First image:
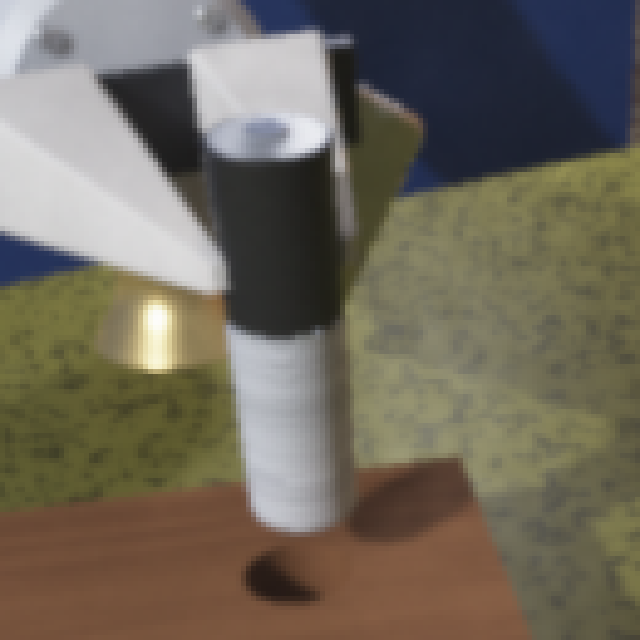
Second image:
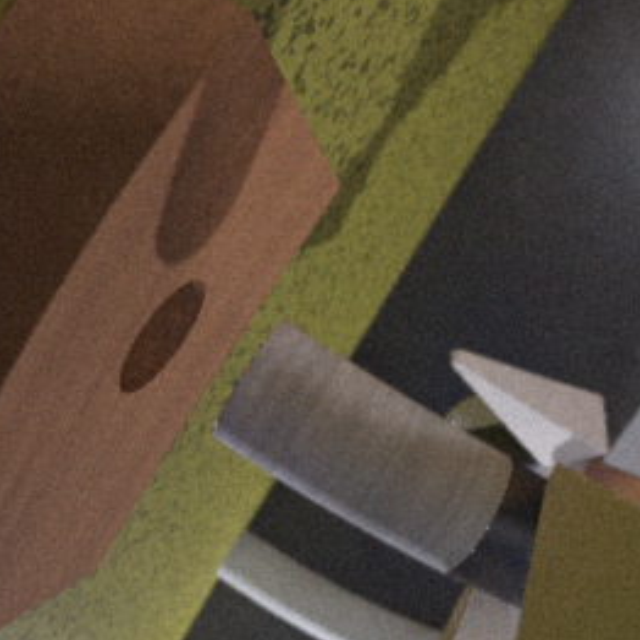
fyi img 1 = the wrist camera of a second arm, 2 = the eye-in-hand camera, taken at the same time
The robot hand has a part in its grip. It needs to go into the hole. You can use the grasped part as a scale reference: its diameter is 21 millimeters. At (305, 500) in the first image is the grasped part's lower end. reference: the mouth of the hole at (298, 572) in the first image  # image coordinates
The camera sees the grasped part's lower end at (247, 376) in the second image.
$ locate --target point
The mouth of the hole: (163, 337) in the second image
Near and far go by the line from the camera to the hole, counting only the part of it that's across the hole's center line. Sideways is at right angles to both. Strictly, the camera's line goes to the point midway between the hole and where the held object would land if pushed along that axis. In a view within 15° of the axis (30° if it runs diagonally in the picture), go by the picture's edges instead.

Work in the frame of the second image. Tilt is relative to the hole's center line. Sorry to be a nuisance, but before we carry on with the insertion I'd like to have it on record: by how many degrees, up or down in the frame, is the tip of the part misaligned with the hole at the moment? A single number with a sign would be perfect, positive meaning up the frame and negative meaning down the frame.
-2°
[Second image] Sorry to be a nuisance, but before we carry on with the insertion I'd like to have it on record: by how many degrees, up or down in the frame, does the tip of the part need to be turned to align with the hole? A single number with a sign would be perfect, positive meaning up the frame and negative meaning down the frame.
+2°
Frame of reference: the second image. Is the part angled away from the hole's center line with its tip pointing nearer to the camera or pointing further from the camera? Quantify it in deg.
Nearer, 5 degrees
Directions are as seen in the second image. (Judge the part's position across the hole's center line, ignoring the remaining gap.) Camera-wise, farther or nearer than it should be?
Nearer
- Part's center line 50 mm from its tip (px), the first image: (279, 257)
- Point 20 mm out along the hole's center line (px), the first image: (285, 485)
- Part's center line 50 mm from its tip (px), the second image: (527, 541)
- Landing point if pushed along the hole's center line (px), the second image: (170, 319)
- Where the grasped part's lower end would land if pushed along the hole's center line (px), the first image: (313, 564)
